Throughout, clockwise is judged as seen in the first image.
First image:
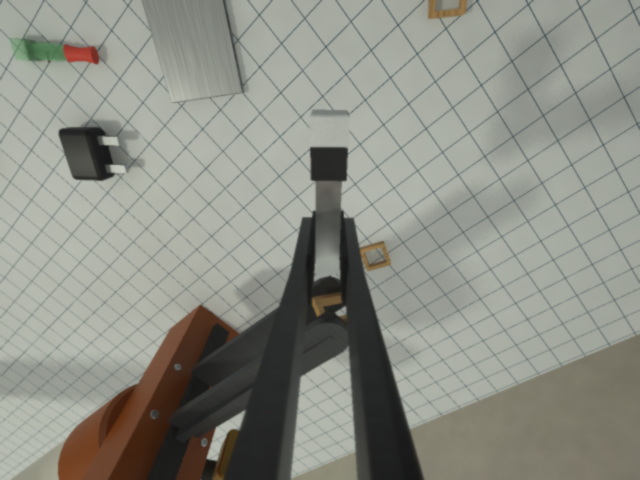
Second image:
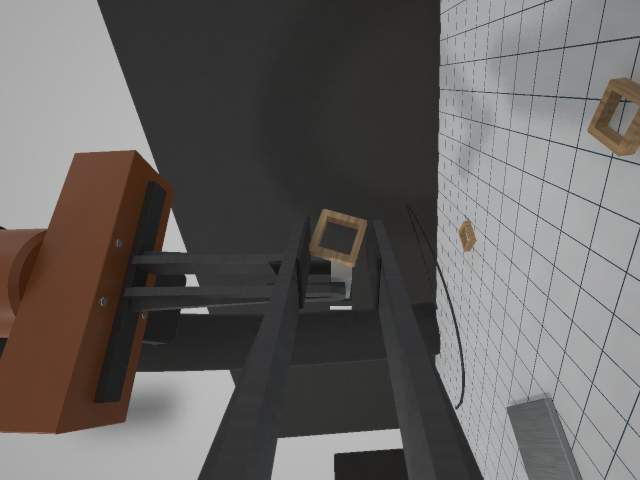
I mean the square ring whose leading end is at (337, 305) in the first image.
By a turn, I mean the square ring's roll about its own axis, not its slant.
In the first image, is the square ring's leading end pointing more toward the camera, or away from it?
toward
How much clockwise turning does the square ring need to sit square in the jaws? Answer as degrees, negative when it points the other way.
17.7
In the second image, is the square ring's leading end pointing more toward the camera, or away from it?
away
